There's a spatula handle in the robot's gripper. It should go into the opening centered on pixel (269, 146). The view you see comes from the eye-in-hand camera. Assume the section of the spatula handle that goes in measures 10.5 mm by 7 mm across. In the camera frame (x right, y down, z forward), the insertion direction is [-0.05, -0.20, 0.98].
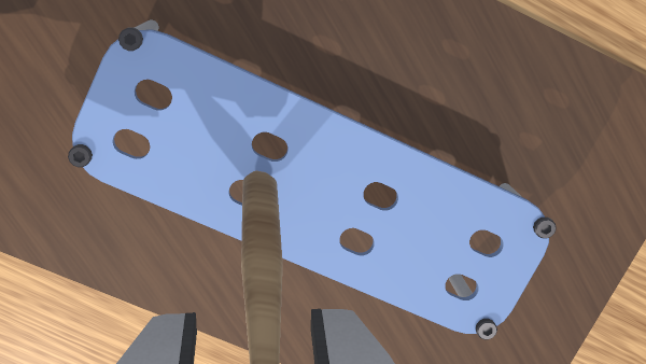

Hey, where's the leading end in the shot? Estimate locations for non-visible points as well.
[259, 177]
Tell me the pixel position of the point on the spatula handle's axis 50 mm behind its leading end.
[262, 285]
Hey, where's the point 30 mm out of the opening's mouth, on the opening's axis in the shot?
[270, 178]
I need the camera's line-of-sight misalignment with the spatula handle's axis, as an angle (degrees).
31°
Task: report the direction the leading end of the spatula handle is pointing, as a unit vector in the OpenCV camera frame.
[-0.06, -0.40, 0.91]
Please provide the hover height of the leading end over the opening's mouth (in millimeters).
1.9 mm
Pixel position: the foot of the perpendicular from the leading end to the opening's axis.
[269, 148]
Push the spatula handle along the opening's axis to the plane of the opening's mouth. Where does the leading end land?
[259, 175]
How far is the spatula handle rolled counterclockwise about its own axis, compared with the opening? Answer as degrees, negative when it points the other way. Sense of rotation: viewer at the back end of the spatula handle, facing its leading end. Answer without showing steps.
13
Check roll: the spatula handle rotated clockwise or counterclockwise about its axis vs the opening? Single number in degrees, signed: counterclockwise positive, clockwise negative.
13
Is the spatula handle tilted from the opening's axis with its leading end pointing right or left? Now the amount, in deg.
left, 1°
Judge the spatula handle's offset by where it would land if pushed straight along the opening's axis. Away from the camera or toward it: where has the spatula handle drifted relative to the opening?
Away from it
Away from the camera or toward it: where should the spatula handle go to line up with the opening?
Toward it
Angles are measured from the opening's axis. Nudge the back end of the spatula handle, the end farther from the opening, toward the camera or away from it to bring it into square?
Toward the camera
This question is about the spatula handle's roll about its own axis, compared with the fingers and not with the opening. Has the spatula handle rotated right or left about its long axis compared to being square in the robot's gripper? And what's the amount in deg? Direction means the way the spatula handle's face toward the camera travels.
right, 13°
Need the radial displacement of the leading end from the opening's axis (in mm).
9.7 mm
